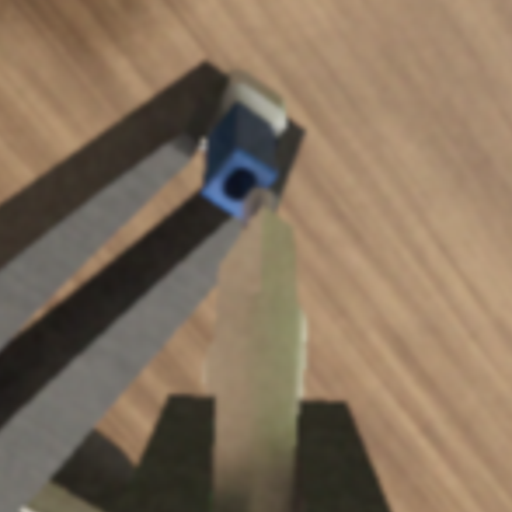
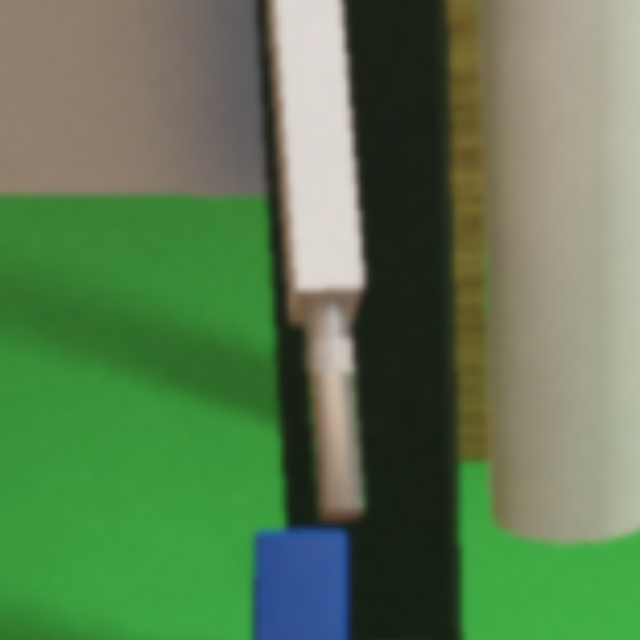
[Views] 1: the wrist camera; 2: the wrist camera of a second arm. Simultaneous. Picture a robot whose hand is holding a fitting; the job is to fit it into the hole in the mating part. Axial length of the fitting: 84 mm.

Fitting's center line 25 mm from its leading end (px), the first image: [255, 284]
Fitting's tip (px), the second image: [341, 514]
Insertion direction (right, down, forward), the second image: [0.00, 0.99, -0.11]
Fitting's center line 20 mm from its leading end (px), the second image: [319, 221]

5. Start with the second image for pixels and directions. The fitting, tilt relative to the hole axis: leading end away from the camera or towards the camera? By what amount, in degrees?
4° towards
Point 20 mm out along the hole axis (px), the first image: [238, 262]
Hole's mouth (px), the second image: [298, 534]
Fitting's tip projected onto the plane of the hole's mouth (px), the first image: [257, 198]

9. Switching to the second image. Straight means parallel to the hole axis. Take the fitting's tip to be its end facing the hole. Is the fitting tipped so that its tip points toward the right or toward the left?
Its tip points toward the right.

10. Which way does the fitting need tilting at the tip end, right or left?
Left

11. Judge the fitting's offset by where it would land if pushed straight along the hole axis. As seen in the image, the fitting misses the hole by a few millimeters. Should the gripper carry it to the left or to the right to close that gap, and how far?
To the left, 2.8 mm

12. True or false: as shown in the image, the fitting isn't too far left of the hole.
True
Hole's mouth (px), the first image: [238, 184]
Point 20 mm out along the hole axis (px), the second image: [298, 234]
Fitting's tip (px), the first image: [257, 203]
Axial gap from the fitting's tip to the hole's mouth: 1.3 mm
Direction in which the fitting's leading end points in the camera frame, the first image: [0.01, -0.39, 0.92]
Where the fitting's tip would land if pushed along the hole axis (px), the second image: [341, 534]
